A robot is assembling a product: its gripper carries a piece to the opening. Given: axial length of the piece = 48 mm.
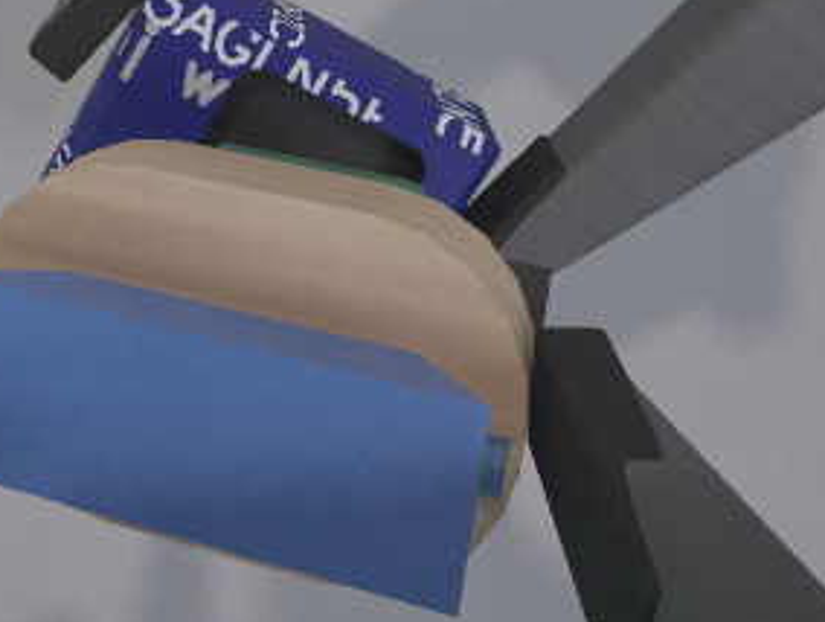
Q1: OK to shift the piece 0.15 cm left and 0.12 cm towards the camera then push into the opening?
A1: No. Swing the piece's rear end 14 degrees right and 10 degrees away from the camera, pivoting on its leading end. Turn it 23 degrees clockwise, as seen from its rear end. Then make that move, and guide it straight in.
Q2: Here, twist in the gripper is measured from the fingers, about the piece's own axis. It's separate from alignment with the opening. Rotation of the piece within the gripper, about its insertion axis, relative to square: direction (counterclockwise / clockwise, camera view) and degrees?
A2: clockwise, 6°
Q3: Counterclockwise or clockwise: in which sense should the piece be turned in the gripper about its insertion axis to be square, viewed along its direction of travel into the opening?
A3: Counterclockwise
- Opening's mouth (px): (288, 197)
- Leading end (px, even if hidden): (304, 270)
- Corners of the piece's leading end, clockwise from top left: (215, 143), (429, 187), (397, 401), (187, 349)
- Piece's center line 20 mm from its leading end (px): (263, 326)
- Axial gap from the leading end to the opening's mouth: 1.93 cm
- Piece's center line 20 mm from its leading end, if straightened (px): (310, 357)
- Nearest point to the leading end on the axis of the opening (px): (292, 262)
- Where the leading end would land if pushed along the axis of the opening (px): (300, 204)
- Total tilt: 18 degrees
